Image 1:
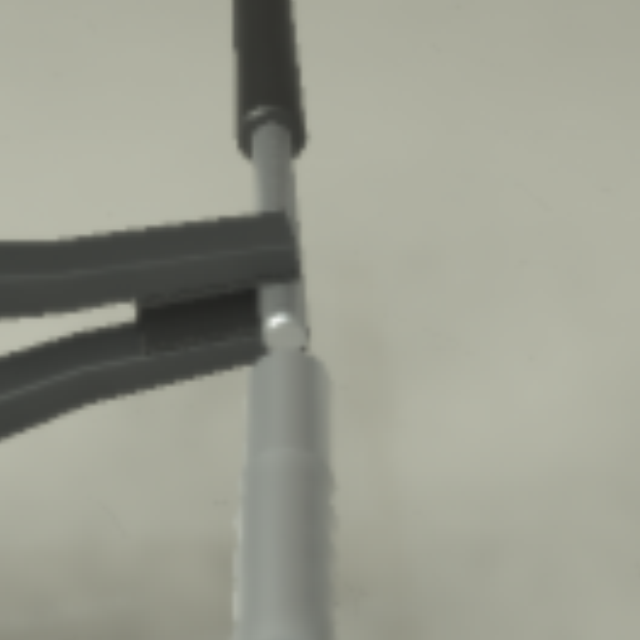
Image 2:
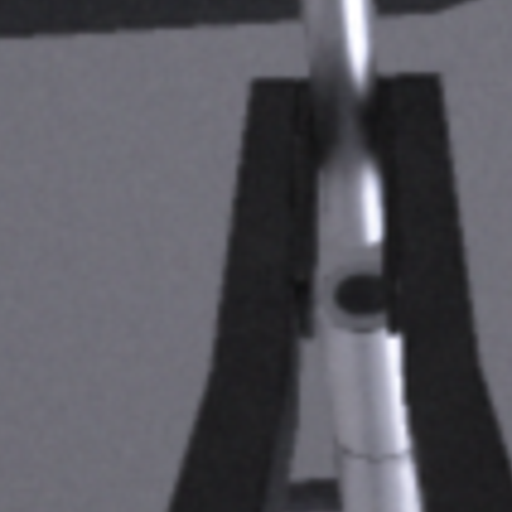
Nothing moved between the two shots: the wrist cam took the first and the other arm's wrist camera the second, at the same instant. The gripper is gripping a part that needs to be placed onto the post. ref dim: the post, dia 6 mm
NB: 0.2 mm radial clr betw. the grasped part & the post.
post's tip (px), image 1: (285, 337)
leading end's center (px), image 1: (288, 382)
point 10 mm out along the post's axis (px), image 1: (289, 383)
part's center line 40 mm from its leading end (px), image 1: (284, 612)
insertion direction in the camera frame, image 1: [-0.07, -0.74, 0.67]
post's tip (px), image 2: (358, 227)
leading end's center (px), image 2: (365, 294)
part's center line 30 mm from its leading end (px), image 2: (383, 478)
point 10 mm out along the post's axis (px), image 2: (364, 296)
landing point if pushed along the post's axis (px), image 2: (358, 227)
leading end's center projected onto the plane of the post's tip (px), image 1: (285, 337)
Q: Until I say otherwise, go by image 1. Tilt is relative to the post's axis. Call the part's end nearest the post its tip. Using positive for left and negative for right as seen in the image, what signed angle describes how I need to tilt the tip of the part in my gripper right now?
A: 3°
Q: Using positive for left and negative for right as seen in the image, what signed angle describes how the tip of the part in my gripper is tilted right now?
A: -3°
